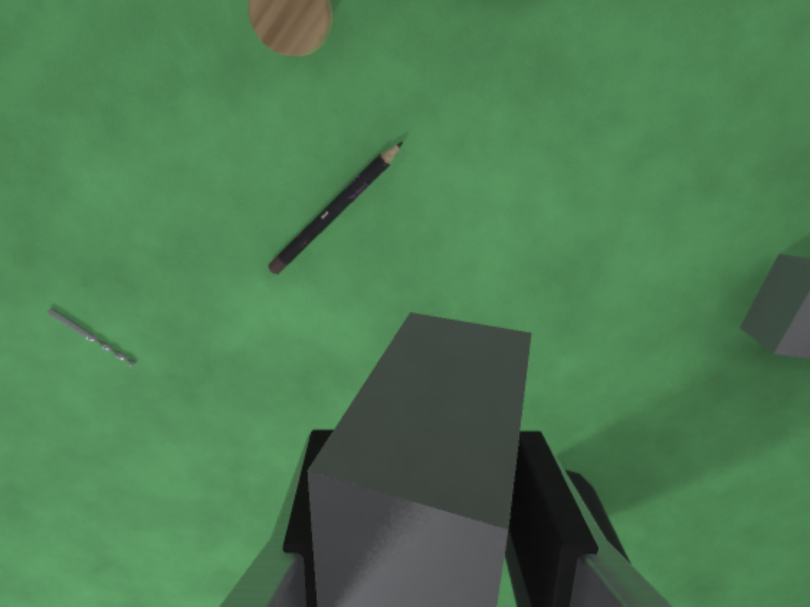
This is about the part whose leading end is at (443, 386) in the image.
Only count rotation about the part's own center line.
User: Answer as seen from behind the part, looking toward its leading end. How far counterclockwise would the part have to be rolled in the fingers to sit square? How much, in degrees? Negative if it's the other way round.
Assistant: -19
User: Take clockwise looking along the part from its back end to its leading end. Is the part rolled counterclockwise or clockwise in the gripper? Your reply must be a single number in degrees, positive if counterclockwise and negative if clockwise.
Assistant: 19
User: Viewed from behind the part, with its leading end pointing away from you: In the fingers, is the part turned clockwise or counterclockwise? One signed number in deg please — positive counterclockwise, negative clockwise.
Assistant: 19
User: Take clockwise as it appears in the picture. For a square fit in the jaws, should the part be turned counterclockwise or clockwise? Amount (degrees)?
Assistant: 19° counterclockwise
